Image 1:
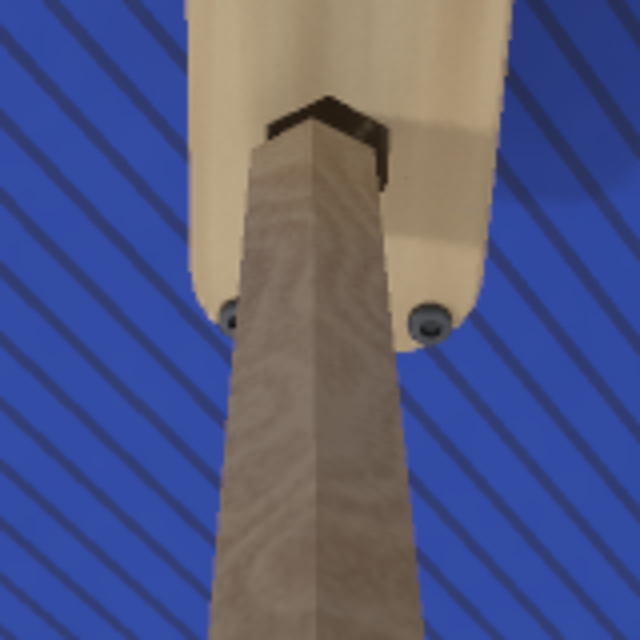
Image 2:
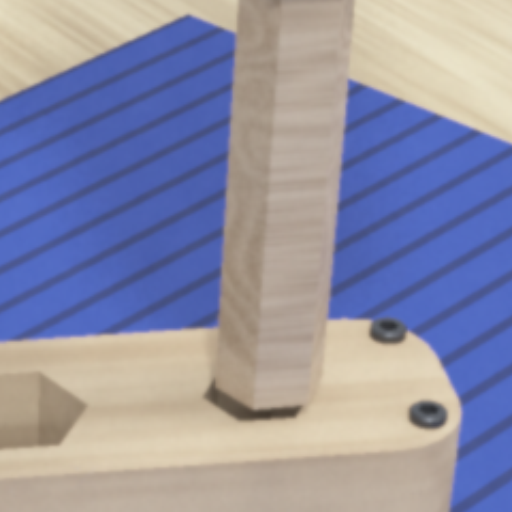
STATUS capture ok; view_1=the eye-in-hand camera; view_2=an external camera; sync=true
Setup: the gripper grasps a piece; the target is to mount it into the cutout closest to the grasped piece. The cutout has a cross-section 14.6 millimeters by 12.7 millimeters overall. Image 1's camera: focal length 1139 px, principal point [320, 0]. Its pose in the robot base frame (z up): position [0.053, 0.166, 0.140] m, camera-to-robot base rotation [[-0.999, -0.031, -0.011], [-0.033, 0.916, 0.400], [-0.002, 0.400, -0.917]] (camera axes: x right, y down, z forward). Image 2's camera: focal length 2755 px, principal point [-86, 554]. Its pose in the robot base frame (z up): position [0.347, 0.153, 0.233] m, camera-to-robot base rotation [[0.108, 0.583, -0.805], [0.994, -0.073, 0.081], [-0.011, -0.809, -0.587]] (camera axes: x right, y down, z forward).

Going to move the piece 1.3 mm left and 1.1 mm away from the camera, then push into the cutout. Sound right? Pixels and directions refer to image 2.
Yes. It's already straight, so go ahead.
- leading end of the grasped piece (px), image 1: [312, 179]
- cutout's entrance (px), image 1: [326, 157]
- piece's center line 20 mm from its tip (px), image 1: [313, 308]
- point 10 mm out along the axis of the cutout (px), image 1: [327, 213]
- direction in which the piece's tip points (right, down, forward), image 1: [-0.01, -0.40, 0.92]
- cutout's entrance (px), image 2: [257, 393]
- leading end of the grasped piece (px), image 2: [268, 381]
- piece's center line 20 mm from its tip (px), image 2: [278, 245]
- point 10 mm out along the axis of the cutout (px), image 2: [262, 327]
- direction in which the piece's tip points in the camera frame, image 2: [0.01, 0.82, 0.58]
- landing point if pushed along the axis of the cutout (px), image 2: [267, 398]
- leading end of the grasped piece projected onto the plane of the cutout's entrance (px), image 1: [312, 166]

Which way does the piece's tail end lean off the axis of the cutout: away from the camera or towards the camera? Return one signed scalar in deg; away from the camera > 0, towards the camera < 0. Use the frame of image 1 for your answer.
0

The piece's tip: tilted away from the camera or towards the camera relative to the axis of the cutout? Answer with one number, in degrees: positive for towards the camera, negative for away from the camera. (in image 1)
0
